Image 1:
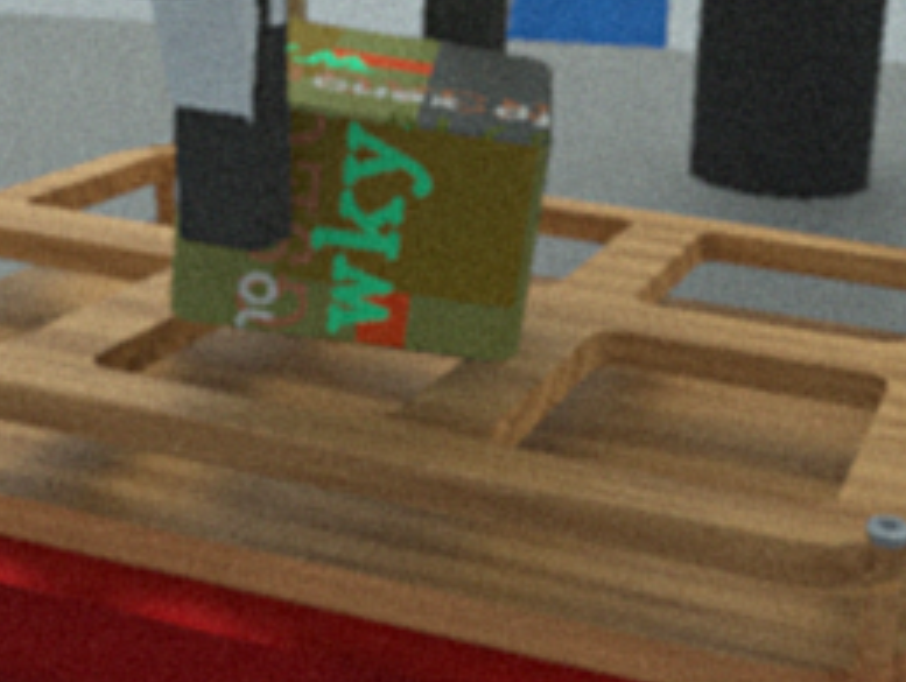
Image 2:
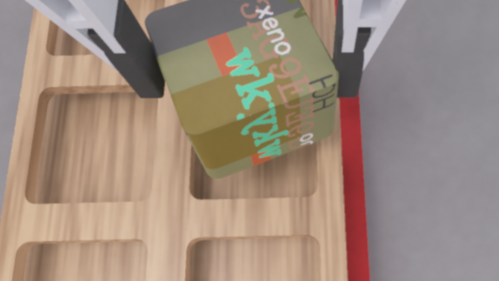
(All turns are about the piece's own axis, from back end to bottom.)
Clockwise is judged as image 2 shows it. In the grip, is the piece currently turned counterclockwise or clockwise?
counterclockwise
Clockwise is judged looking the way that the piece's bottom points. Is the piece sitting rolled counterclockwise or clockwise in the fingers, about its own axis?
counterclockwise
